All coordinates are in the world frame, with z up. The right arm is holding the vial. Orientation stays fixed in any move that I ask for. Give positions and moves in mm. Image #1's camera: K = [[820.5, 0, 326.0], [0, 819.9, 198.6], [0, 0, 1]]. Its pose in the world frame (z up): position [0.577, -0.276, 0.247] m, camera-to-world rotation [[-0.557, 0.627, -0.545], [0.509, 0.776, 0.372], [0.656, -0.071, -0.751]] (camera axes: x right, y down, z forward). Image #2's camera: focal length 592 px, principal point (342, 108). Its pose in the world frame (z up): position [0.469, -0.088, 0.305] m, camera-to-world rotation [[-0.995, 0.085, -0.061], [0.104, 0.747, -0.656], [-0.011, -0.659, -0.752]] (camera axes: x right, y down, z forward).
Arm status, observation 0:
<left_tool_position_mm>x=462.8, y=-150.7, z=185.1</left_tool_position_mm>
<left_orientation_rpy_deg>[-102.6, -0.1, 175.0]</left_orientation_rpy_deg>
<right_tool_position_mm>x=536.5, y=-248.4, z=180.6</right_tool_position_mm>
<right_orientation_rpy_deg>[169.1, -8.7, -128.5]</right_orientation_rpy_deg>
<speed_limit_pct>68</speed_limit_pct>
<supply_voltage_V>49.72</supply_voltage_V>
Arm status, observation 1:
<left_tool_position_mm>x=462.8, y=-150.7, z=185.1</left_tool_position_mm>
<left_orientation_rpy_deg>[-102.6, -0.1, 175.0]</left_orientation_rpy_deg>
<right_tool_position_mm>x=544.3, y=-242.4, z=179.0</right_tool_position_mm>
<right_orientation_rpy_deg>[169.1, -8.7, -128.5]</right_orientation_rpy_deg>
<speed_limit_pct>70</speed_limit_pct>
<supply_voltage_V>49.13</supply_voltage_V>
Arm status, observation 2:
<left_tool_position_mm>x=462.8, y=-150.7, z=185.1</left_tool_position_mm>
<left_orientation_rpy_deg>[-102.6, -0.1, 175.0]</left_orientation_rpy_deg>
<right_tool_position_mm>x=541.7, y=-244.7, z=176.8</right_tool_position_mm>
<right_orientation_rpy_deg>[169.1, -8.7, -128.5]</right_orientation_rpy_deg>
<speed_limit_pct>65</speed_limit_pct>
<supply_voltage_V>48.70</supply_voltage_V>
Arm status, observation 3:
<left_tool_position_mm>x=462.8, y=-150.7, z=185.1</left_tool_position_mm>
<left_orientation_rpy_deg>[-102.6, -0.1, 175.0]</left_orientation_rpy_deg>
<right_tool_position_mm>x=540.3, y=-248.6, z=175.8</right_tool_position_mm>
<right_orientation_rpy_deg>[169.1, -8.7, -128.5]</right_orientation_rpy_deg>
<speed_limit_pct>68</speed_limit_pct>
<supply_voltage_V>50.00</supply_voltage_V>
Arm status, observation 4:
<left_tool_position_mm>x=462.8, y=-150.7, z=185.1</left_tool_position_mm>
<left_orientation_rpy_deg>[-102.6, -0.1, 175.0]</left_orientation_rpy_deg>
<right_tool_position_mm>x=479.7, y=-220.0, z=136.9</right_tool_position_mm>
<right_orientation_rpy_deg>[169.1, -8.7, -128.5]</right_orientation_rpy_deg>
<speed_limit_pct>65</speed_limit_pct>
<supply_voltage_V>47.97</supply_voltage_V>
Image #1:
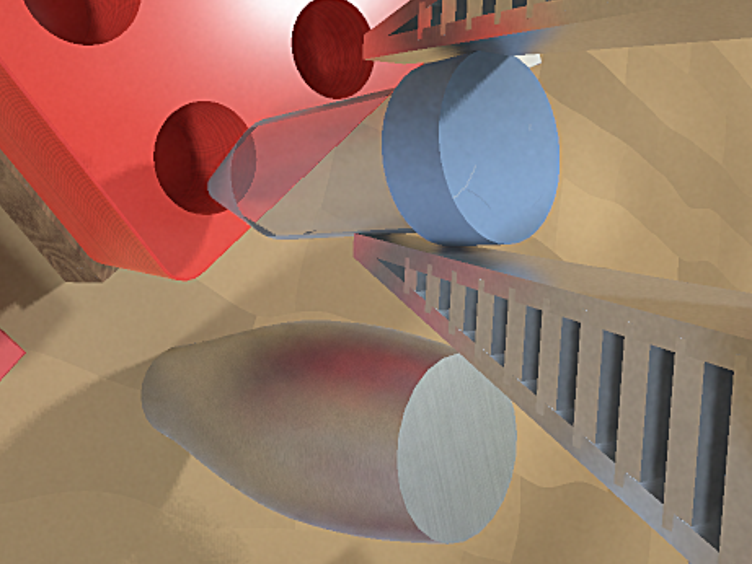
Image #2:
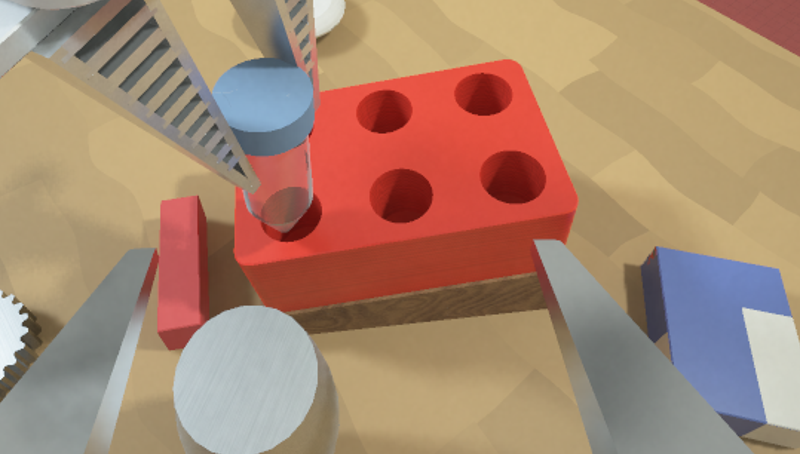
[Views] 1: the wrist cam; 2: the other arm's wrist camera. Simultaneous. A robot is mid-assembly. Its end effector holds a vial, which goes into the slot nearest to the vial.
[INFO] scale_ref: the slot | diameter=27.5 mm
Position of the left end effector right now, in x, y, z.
x=462.8, y=-150.7, z=185.1
